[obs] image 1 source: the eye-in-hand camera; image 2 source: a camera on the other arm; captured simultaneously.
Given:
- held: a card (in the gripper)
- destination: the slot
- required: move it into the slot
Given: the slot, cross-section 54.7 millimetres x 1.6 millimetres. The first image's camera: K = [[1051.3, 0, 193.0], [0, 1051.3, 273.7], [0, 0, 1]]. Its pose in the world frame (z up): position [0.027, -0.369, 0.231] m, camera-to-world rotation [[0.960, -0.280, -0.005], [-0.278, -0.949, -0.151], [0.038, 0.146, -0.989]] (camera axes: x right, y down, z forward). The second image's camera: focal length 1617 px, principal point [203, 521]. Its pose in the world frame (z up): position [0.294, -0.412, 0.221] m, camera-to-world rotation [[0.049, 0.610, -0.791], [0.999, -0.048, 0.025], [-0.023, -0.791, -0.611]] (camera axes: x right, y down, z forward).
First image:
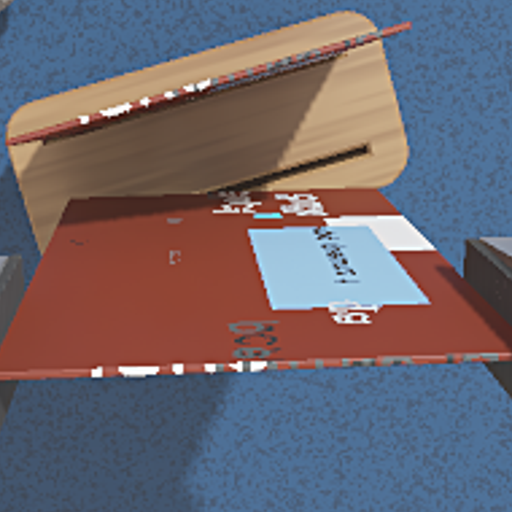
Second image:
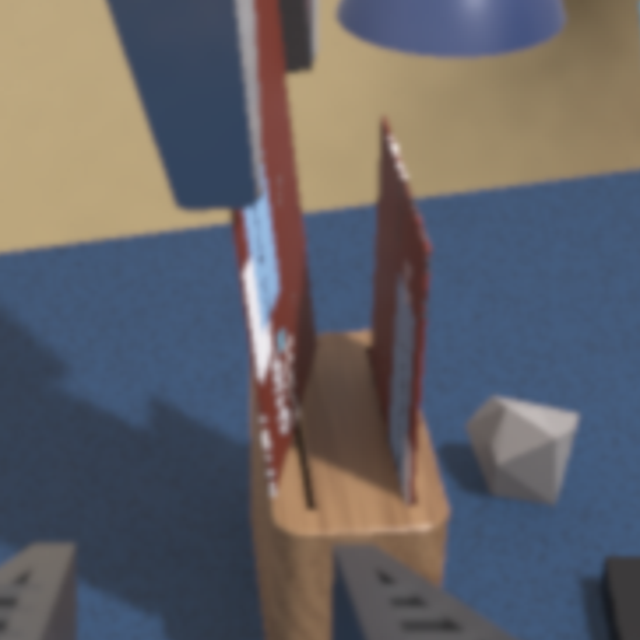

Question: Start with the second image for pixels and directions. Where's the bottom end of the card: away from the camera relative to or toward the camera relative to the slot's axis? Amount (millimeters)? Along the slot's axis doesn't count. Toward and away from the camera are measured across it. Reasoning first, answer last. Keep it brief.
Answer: Tip at [296, 416], slot at [297, 424]
Gap along the axis ≈ 1.8 mm
Pushed straight in, it lands at [296, 424]
Its miss has a component of 0.1 px toward the camera
Scale that way ≈ 2.88 px/mm
Offset = 0.1 / 2.88 = 0.0 mm
So: 0.0 mm

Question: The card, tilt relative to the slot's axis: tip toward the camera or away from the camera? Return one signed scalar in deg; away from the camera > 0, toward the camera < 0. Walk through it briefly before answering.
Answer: If it were straight, the card would be seen about 56° from end-on
It's seen about 59° from end-on
Its rear end leans 59 - 56 = 3° away from the camera, so its tip points toward the camera
So: -3

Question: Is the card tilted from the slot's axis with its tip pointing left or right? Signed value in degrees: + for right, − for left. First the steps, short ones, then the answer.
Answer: Tip at [296, 416]
50 mm back along its center line: [265, 177]
If it were straight, that would be at [299, 180]
The difference has a component of 34.7 px left
At about 5.7 px/mm, that's 34.7 / 5.7 = 6.1 mm
Its rear end leans asin(6.1 / 50) = 7° that way, so its tip points right
So: +7

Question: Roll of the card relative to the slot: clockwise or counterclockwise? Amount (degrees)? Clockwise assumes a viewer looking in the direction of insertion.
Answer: clockwise, 14 degrees
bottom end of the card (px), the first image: [222, 194]
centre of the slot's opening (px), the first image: [221, 192]
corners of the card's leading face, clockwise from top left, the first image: [77, 197], [366, 186], [366, 191], [78, 202]
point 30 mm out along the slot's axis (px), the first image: [234, 206]
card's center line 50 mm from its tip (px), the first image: [240, 269]
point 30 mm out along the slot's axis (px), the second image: [299, 289]
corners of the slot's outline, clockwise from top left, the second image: [281, 353], [288, 352], [315, 505], [306, 506]
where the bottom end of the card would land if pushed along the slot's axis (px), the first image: [221, 194]
